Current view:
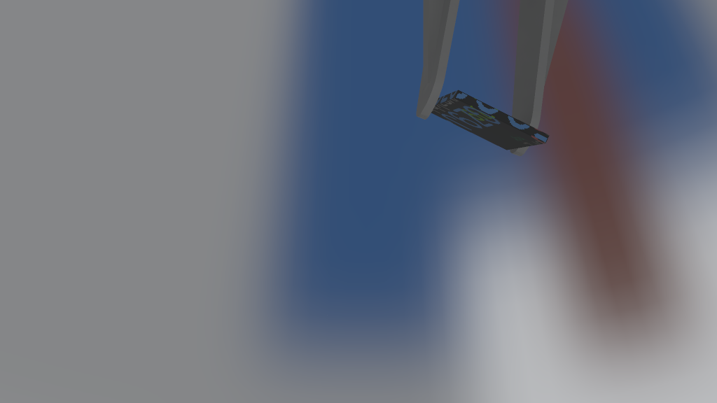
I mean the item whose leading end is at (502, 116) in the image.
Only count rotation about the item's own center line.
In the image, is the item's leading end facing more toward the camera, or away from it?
toward
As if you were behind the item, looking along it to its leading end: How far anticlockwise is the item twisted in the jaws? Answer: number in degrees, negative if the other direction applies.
5
